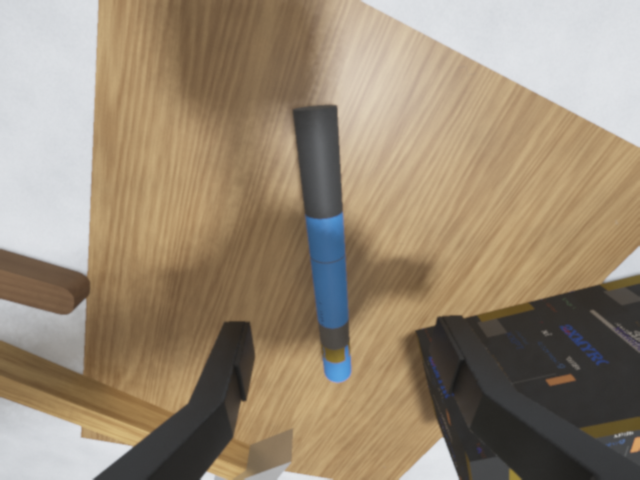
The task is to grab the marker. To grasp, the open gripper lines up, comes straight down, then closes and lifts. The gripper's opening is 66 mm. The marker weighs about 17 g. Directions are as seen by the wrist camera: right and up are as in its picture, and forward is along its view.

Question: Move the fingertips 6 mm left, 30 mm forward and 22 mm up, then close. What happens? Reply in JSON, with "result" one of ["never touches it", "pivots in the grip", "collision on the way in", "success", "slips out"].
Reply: {"result": "success"}

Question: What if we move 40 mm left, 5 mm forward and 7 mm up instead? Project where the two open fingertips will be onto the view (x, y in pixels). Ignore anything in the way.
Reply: (150, 316) and (322, 311)

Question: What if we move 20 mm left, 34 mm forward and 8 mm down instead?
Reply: (227, 331) and (364, 327)
